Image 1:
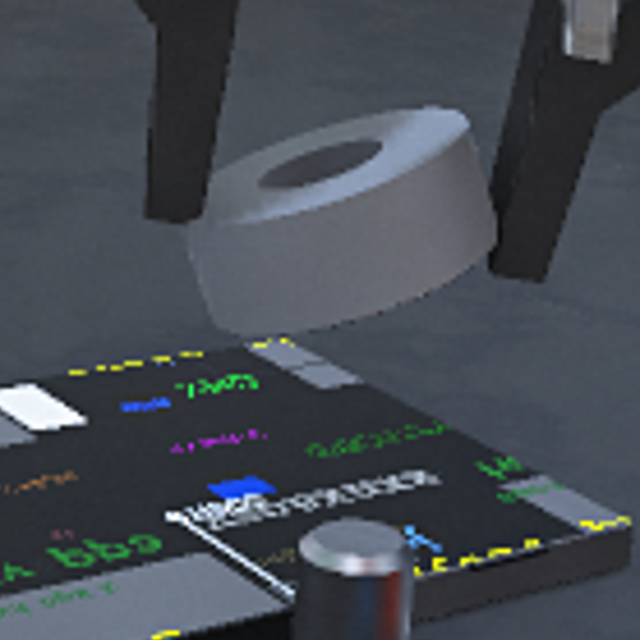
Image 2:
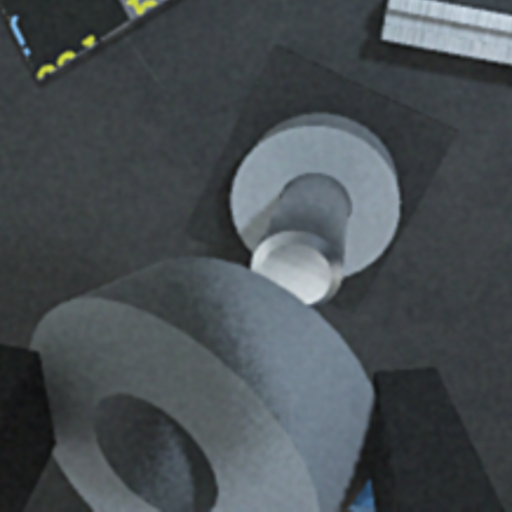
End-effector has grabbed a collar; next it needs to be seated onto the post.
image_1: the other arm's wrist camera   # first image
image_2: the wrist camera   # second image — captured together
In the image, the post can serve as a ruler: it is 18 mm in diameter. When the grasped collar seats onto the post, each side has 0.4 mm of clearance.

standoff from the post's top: 0.0420 m
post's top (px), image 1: [358, 537]
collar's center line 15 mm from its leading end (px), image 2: [161, 451]
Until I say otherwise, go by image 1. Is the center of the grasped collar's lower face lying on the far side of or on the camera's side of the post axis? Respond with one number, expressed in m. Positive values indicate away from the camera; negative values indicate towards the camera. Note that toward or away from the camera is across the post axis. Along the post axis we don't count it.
-0.0003
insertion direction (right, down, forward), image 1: [-0.09, 0.91, 0.40]
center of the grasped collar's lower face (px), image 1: [355, 273]
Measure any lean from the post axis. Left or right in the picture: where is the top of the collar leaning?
Left
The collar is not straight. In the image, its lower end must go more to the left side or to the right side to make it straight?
left
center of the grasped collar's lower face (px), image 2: [231, 397]
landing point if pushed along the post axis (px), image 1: [334, 536]
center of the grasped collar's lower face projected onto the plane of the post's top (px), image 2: [276, 273]
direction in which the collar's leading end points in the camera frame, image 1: [0.28, 0.87, 0.40]
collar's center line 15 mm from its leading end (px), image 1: [324, 177]
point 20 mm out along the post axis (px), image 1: [368, 416]
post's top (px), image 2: [295, 275]
